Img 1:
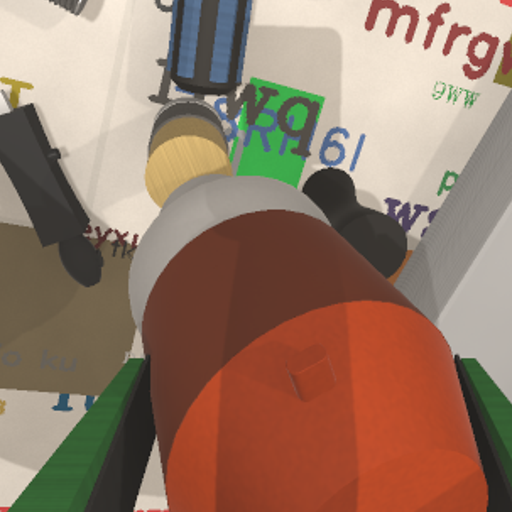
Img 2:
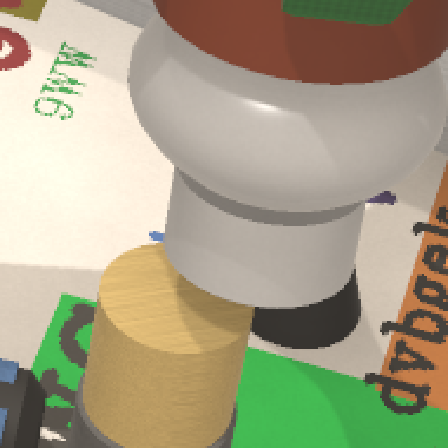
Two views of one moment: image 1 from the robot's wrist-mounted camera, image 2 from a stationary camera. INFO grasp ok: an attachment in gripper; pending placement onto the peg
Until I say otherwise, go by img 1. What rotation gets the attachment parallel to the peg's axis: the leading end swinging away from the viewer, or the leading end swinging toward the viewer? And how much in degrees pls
1 degree away
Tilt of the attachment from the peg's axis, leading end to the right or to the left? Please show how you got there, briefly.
Leading end at (211, 223)
50 mm back along its center line: (271, 336)
If it were straight, that would be at (225, 343)
The difference has a component of 47.2 px to the right
At about 5.74 px/mm, that's 47.2 / 5.74 = 8.2 mm
Its back end leans asin(8.2 / 50) = 9° that way, so its leading end points to the left
=> left
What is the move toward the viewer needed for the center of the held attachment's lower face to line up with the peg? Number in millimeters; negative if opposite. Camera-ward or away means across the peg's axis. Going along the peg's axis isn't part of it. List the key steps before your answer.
Img 1: leading end at (211, 223), peg at (189, 177)
Img 2: leading end at (257, 253), peg at (176, 297)
Let g be the gap along the axis, d the offset away from img 1's camera, and s the offset to the right in img 1
s ≈ 4.7 mm
In img 1 it looks 12.5 mm out along the axis: 0.33 g + 0.94 d - 0.05 s = 12.5
In img 2 it looks 8.7 mm out along the axis: 0.71 g + 0.12 d + 0.69 s = 8.7
Solving: g = 5.7 mm, d = 11.5 mm
=> 11.5
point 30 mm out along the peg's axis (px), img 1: (190, 224)
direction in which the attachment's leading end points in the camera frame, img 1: [-0.37, -0.30, 0.88]
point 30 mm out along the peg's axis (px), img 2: (204, 148)
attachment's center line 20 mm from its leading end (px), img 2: (277, 140)
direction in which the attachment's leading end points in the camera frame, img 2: [-0.07, 0.84, 0.53]
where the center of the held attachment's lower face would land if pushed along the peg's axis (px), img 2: (252, 280)
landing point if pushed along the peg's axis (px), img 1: (210, 215)
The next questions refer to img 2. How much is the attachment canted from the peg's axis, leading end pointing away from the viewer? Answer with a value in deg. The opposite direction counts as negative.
-9
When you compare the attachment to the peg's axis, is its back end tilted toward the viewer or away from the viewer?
away
